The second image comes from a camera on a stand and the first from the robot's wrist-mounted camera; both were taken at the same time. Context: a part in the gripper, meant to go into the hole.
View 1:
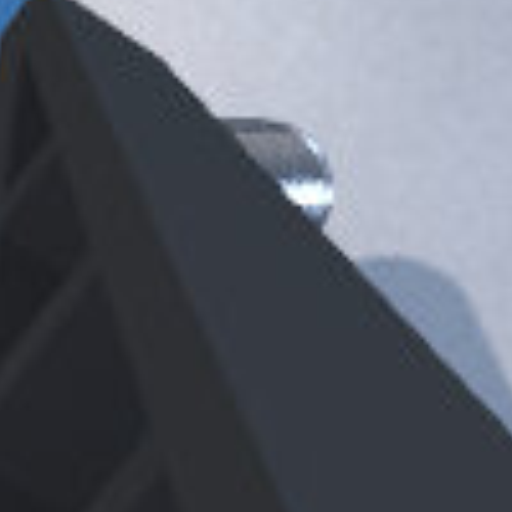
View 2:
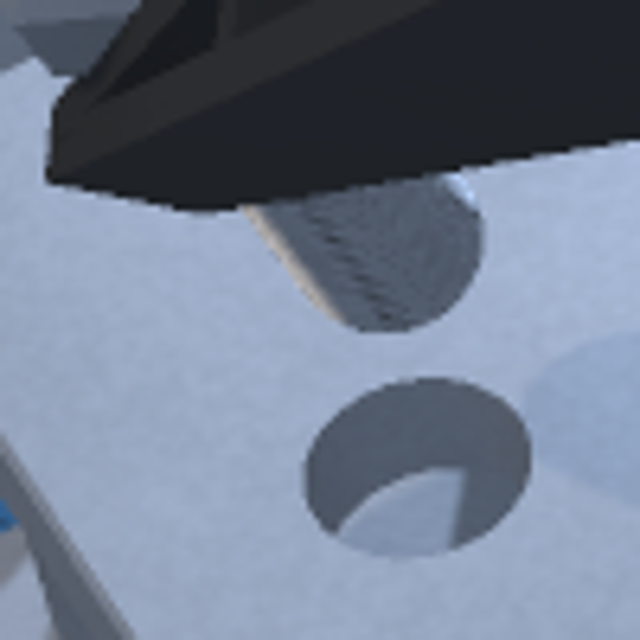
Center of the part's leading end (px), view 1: (266,190)
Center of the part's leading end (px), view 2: (390,245)
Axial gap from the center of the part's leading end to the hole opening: 10.7 mm
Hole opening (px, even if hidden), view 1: (246,278)
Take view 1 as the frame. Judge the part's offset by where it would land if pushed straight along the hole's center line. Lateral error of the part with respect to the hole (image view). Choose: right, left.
Right
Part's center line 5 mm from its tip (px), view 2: (363,207)
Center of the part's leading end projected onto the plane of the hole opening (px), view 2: (433,408)
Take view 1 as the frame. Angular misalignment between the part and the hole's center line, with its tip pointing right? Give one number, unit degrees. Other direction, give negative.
19
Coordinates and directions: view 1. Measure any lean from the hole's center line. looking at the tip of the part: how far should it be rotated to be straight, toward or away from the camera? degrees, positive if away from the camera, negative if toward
-10°
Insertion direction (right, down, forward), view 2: [0.29, 0.61, 0.74]
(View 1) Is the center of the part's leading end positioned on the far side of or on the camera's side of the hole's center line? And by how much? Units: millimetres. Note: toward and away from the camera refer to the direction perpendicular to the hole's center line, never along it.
Far side, 1.3 mm
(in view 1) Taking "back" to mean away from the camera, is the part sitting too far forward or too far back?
too far back
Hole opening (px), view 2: (417,467)
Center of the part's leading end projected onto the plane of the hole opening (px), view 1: (284,239)
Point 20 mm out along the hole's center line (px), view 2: (335,156)
